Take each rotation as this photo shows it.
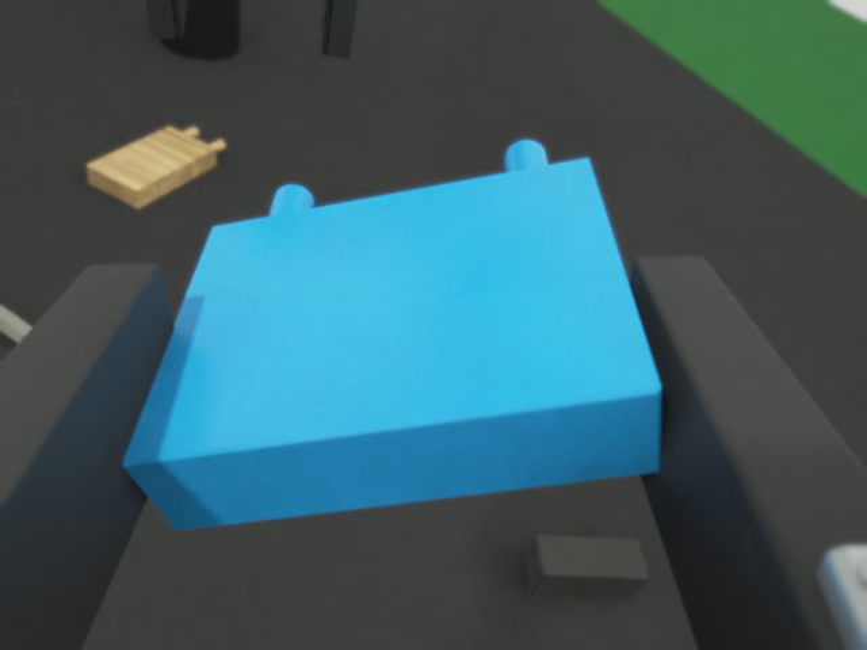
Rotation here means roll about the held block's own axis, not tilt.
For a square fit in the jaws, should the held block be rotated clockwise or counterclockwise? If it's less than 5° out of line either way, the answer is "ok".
clockwise
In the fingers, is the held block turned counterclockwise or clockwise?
counterclockwise
